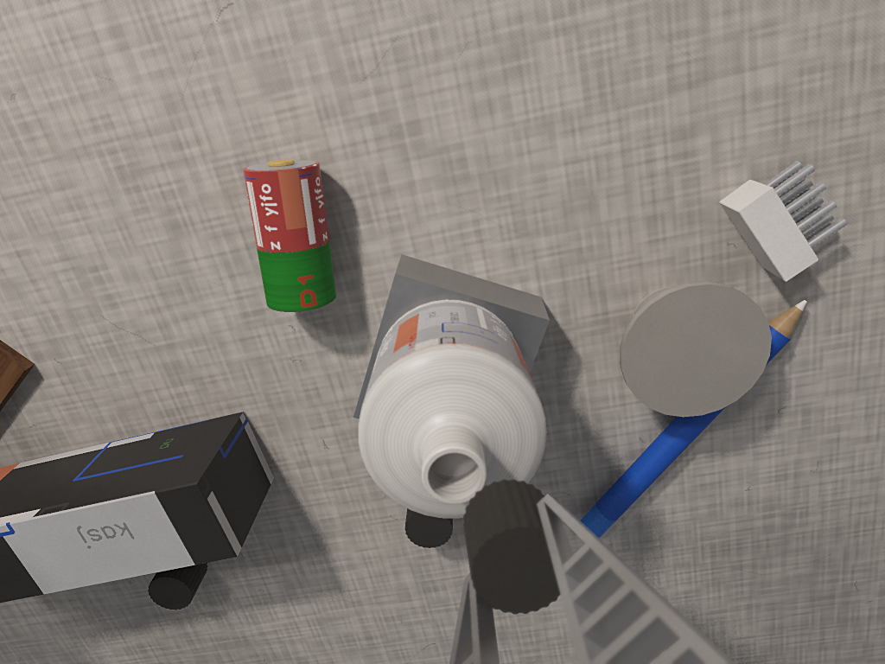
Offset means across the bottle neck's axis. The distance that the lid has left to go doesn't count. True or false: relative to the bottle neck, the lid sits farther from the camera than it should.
True
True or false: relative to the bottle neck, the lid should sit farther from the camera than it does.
False
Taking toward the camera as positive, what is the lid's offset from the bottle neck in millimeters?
-7.2 mm
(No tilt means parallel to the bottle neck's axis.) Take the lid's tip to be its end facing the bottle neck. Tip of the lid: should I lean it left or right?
Right.
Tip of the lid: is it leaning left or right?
Left.
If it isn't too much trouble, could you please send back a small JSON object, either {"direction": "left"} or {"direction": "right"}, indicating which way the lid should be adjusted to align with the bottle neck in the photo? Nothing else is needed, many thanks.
{"direction": "left"}
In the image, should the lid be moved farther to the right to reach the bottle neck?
No
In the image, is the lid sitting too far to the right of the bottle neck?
Yes
